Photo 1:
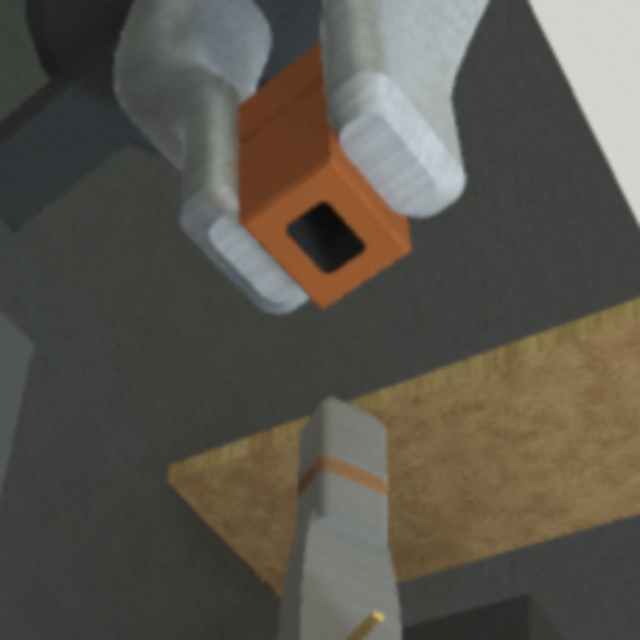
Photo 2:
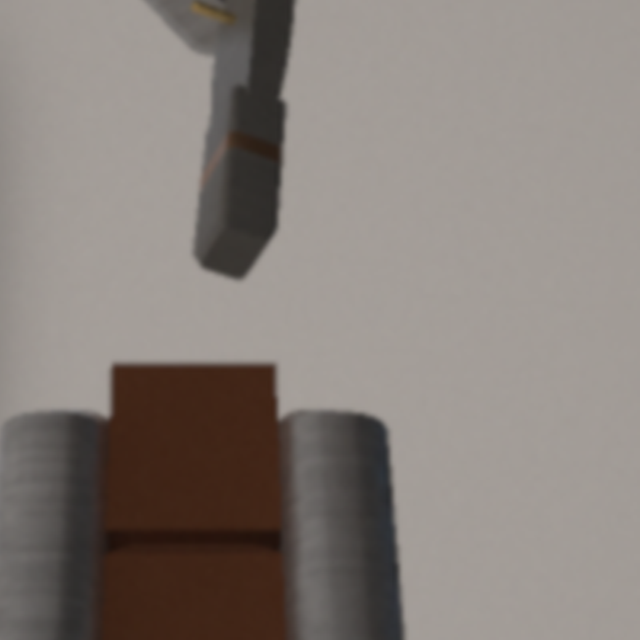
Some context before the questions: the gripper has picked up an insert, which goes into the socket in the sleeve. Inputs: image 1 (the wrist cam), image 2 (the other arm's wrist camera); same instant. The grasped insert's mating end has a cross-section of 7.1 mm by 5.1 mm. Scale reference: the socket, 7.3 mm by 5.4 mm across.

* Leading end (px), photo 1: [342, 420]
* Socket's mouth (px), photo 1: [325, 238]
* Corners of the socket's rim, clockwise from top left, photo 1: [281, 228], [325, 197], [369, 248], [326, 277]
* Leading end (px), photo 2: [233, 254]
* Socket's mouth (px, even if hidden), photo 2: [193, 414]
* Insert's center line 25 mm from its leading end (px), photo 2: [252, 47]
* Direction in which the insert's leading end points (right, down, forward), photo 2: [-0.08, 0.80, -0.59]
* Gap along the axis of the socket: 19.9 mm
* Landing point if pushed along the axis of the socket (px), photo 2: [237, 457]
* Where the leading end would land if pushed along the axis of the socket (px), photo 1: [333, 293]
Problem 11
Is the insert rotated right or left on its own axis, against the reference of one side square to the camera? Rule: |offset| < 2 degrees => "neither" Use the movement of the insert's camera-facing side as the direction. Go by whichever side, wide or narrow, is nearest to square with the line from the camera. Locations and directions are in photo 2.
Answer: Right
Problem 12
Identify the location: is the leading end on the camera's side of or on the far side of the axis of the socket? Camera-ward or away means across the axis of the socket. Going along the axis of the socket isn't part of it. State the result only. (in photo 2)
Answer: Far side
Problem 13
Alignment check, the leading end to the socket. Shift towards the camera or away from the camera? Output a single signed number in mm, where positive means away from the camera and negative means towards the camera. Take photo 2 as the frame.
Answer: -5.7
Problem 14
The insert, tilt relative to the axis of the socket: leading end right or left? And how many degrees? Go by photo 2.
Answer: Left, 4.7 degrees
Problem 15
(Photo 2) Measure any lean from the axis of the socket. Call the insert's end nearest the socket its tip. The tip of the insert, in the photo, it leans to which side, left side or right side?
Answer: left
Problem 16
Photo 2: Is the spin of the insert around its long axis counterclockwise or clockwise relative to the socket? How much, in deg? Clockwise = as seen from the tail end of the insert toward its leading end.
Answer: Counterclockwise, 22.1 degrees
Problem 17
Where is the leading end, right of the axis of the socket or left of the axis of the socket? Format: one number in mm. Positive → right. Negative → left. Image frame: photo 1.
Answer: +0.4
